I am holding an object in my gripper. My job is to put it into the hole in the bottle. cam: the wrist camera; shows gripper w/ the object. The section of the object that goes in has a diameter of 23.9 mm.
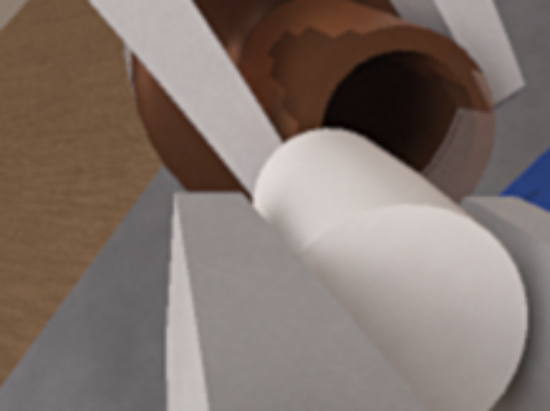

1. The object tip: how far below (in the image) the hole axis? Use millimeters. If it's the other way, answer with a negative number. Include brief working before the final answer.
Tip at (327, 203), hole at (400, 133)
Gap along the axis ≈ 4.2 mm
Pushed straight in, it lands at (320, 193)
Its miss has a component of 63.8 px down in the image
Scale that way ≈ 6.67 px/mm
Offset = 63.8 / 6.67 = 9.6 mm
Answer: 9.6
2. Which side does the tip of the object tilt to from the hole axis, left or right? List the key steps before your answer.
Tip at (327, 203)
30 mm back along its center line: (369, 280)
If it were straight, that would be at (397, 294)
The difference has a component of 29.6 px left
At about 8.54 px/mm, that's 29.6 / 8.54 = 3.5 mm
Its tail end leans asin(3.5 / 30) = 7° that way, so its tip points right
Answer: Right
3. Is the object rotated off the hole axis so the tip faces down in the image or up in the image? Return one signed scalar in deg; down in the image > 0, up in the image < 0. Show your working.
Tip at (327, 203)
30 mm back along its center line: (369, 280)
If it were straight, that would be at (397, 294)
The difference has a component of 13.2 px up in the image
At about 8.59 px/mm, that's 13.2 / 8.59 = 1.5 mm
Its tail end leans asin(1.5 / 30) = 3° that way, so its tip points down in the image
Answer: 3
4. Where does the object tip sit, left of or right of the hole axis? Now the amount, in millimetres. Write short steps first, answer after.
Tip at (327, 203), hole at (400, 133)
Gap along the axis ≈ 4.2 mm
Pushed straight in, it lands at (320, 193)
Its miss has a component of 73.0 px left
Scale that way ≈ 6.45 px/mm
Offset = 73.0 / 6.45 = 11.3 mm
Answer: Left, 11.3 mm
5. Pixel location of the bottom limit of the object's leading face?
(319, 273)
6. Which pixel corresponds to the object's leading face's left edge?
(253, 198)
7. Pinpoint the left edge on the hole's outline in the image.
(320, 129)
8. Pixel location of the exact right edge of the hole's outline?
(474, 138)
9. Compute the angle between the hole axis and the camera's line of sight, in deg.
25°
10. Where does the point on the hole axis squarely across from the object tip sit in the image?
(410, 141)
